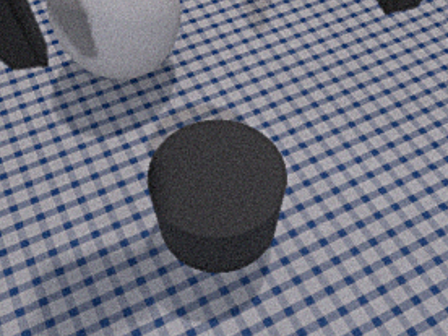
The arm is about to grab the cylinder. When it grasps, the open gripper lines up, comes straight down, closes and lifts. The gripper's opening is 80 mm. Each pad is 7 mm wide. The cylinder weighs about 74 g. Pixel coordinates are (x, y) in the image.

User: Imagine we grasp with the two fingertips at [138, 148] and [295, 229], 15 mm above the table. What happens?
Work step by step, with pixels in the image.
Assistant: Way in: clear.
The fingers overlap it by 21 mm from their tips.
Width at the pads: 53 mm
Once gripped, the pads press on it about 5° from head-on.
Weight: about 74 g
Center of mass: [217, 197], 5 mm horizontally from the middle of where it's gripped
The pads can hold that.
Answer: It's held firmly, and lifts cleanly.
